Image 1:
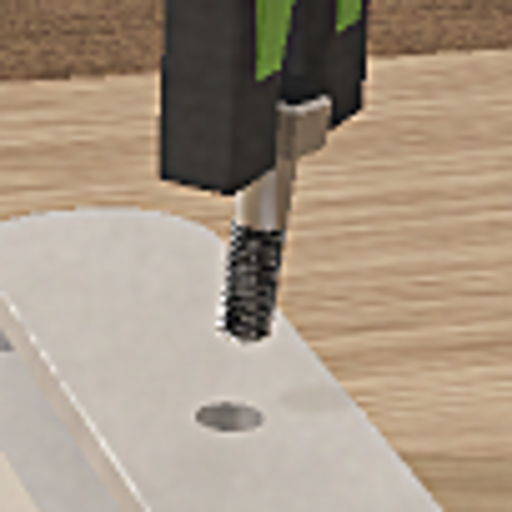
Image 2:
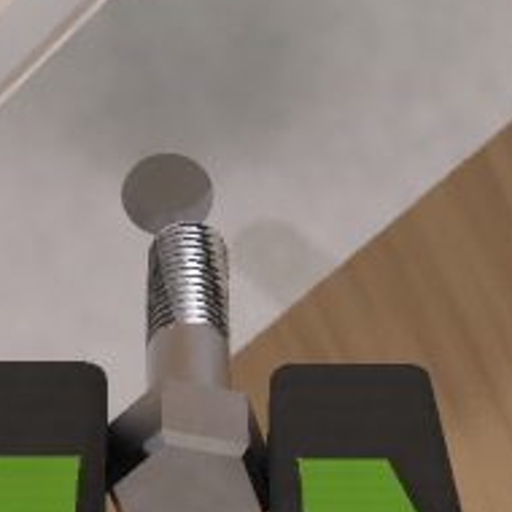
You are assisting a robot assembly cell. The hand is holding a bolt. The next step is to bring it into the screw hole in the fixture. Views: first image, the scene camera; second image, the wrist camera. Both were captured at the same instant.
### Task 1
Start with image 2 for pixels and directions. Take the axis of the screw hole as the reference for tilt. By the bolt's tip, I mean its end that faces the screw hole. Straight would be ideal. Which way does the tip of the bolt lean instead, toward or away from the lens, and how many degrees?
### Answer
Toward the lens, 6°

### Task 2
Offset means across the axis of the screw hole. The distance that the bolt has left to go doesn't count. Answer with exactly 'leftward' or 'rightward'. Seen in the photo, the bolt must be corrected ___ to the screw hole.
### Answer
leftward
